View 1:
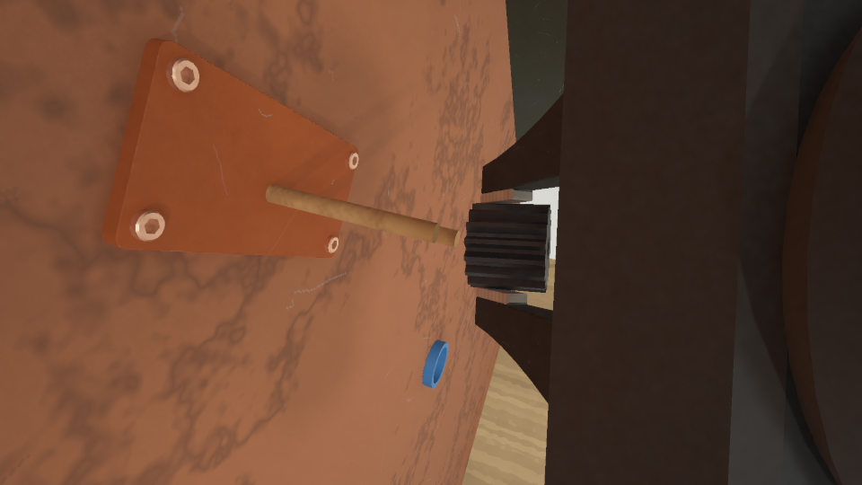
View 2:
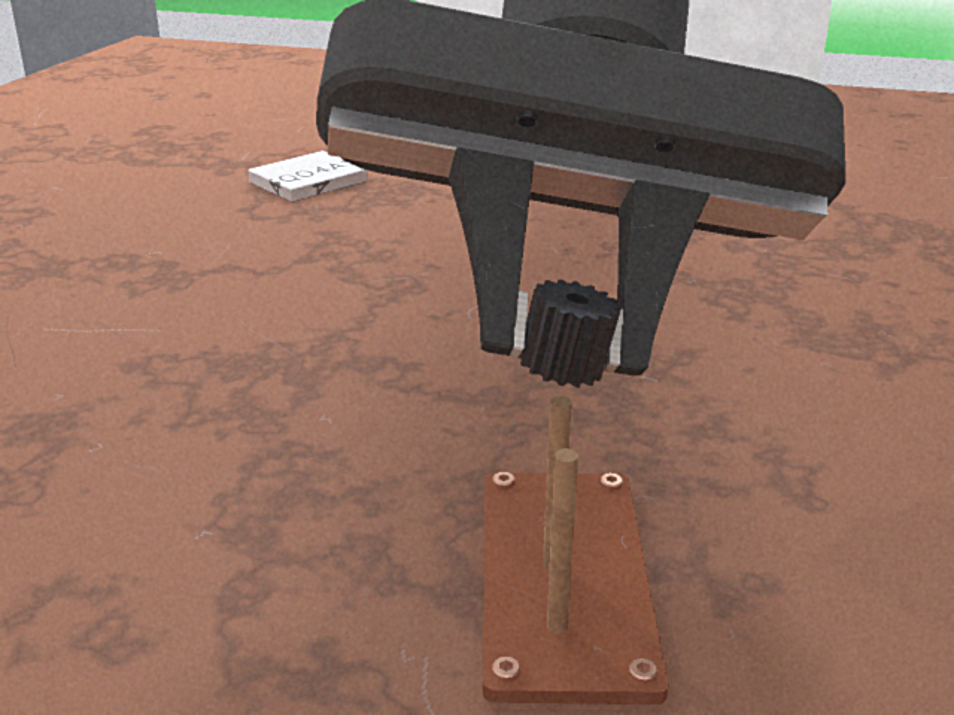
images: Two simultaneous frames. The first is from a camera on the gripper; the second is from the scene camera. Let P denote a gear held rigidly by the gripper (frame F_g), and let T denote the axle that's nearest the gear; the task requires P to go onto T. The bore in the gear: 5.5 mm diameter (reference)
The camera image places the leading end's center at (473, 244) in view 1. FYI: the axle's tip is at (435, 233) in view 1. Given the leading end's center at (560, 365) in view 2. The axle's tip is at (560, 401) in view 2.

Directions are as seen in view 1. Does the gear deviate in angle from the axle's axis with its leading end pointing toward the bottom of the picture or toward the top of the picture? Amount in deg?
11° down
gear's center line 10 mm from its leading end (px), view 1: (514, 246)
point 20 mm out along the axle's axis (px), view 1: (513, 252)
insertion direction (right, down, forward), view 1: [-0.93, -0.23, 0.30]
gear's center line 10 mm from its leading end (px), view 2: (569, 328)
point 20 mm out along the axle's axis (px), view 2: (564, 328)
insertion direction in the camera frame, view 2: [0.00, 0.88, 0.47]
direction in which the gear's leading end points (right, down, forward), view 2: [-0.19, 0.87, 0.45]
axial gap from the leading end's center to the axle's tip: 10.1 mm
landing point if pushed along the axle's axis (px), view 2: (558, 401)
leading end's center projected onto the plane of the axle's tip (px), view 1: (435, 235)
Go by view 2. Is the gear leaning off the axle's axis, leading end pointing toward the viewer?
yes
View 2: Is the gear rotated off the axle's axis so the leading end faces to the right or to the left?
left
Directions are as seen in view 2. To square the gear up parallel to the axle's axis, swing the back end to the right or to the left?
left
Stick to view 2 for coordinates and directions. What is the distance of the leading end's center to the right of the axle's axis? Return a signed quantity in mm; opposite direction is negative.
-0.5
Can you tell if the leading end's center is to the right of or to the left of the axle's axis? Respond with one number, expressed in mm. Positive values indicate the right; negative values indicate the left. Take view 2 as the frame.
-0.5
